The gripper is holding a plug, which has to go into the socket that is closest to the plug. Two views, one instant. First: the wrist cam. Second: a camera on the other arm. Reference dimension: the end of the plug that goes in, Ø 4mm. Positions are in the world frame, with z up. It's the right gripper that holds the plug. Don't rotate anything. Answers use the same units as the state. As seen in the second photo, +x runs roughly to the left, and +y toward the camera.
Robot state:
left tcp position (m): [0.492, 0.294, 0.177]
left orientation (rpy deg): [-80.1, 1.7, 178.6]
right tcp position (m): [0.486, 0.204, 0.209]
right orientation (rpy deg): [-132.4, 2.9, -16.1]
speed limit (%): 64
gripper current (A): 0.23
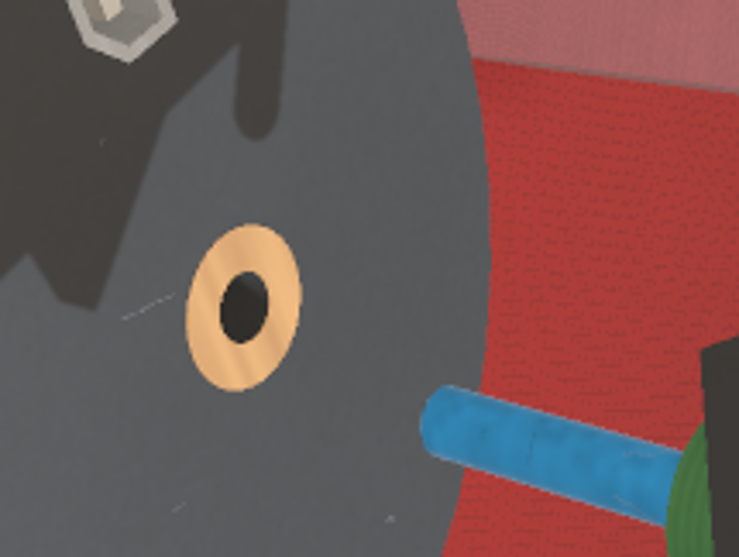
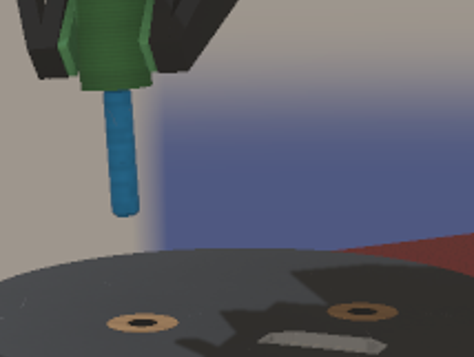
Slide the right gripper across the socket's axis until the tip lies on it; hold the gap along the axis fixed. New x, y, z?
[0.484, 0.207, 0.209]

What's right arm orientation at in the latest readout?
[-132.4, 2.9, -16.1]

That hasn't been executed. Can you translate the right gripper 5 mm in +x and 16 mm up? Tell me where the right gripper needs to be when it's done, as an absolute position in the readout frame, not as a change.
[0.491, 0.204, 0.225]
